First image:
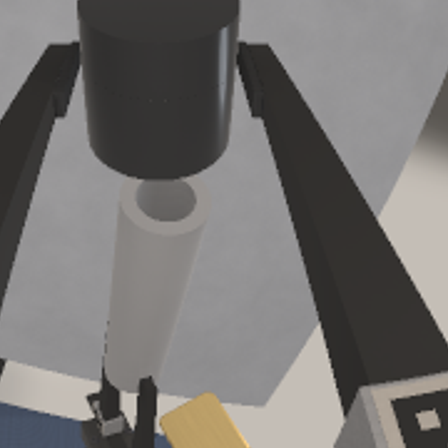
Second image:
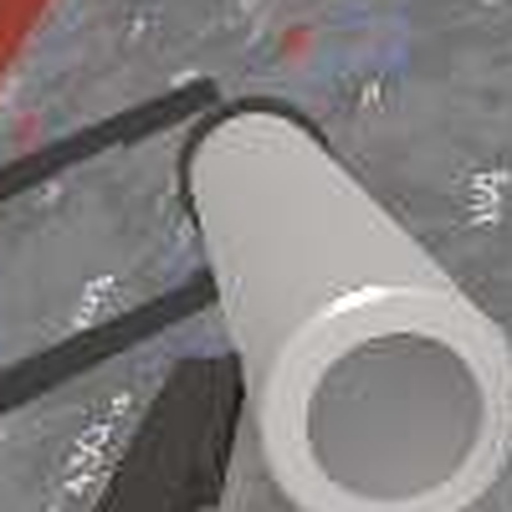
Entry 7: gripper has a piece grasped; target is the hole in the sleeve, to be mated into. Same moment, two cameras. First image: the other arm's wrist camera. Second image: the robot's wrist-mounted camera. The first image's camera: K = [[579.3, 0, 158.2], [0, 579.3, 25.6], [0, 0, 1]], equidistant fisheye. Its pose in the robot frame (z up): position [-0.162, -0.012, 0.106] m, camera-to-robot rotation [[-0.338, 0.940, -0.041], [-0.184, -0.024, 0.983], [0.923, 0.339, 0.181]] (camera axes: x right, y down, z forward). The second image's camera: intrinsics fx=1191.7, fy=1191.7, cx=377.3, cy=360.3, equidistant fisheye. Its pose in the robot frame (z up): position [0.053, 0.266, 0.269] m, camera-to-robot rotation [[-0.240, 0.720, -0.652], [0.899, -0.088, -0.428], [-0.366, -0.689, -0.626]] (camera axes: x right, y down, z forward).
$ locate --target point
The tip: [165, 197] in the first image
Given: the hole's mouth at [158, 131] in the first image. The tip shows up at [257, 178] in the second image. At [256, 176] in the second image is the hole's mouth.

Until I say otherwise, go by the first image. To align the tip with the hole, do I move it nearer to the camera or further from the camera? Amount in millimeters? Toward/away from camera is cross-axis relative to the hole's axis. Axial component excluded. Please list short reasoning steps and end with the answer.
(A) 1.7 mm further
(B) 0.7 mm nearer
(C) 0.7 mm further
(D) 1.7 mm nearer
Tip at [165, 197], hole at [158, 131]
Gap along the axis ≈ 26.8 mm
Pushed straight in, it lands at [166, 126]
Its miss has a component of 4.2 px further from the camera
Scale that way ≈ 2.47 px/mm
Offset = 4.2 / 2.47 = 1.7 mm
Answer: D
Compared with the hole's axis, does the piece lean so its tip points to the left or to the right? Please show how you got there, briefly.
Tip at [165, 197]
50 mm back along its center line: [149, 284]
If it were straight, that would be at [164, 293]
The difference has a component of 15.2 px to the left
At about 2.86 px/mm, that's 15.2 / 2.86 = 5.3 mm
Its back end leans asin(5.3 / 50) = 6° that way, so its tip points to the right
Answer: Right
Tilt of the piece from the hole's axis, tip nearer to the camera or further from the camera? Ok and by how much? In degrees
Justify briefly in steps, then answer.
Tip at [165, 197]
50 mm back along its center line: [149, 284]
If it were straight, that would be at [164, 293]
The difference has a component of 8.5 px further from the camera
At about 2.29 px/mm, that's 8.5 / 2.29 = 3.7 mm
Its back end leans asin(3.7 / 50) = 4° that way, so its tip points nearer to the camera
Answer: Nearer, 4°
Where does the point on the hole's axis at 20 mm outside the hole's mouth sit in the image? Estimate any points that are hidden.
[158, 185]
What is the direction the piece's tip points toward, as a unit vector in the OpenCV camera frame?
[0.11, -0.82, -0.56]
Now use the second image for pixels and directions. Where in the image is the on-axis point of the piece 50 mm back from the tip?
[289, 233]
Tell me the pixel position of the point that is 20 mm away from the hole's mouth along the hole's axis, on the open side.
[254, 187]
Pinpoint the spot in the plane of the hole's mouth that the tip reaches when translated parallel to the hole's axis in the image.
[258, 164]
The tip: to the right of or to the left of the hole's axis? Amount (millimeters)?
Right, 0.7 mm
